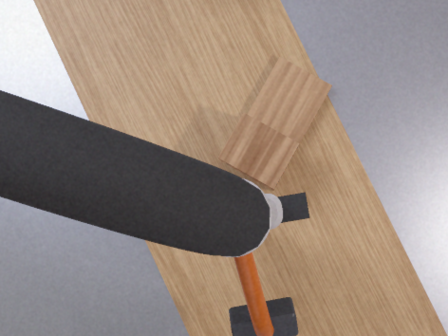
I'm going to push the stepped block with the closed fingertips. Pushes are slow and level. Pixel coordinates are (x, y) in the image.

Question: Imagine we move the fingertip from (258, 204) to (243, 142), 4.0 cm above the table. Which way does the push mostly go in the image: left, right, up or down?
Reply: up

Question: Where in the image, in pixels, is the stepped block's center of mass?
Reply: (265, 141)

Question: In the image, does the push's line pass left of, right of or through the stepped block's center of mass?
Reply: Left of it

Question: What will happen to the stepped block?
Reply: It slides, and turns clockwise by about 15° (seen from above).
